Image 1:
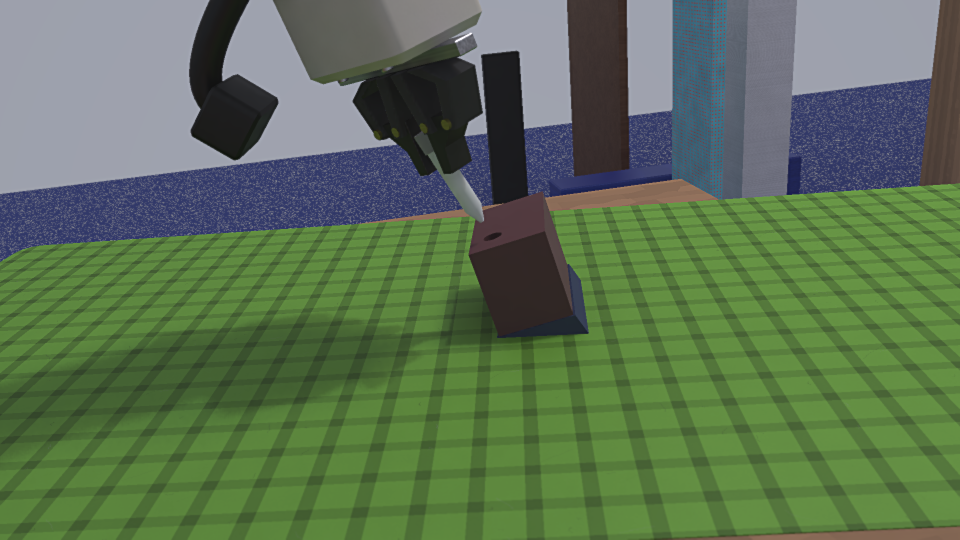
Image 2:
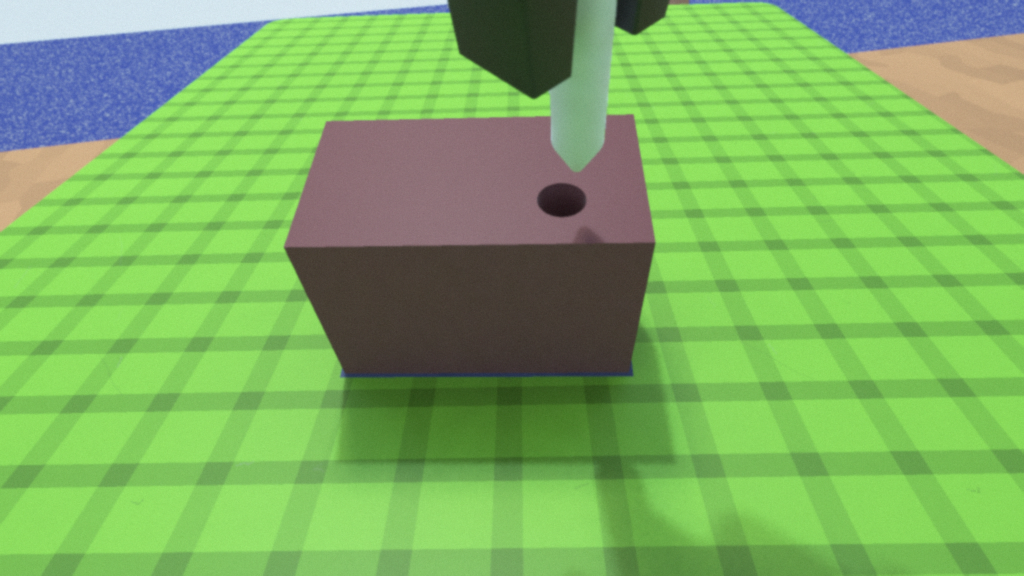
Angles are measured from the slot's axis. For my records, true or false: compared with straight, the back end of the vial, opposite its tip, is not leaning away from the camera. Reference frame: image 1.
False

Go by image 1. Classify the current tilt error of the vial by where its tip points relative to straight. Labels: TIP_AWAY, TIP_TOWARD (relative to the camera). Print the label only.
TIP_TOWARD

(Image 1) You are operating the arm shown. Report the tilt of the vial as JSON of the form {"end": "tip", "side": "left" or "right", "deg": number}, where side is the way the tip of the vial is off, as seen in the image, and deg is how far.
{"end": "tip", "side": "right", "deg": 13}

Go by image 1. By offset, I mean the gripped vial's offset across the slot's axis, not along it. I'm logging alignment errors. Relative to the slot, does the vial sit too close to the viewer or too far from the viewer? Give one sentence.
It sits too close to the viewer.

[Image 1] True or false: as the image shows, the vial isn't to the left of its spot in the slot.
False

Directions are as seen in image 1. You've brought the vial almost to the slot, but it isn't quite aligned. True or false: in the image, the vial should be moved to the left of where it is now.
False
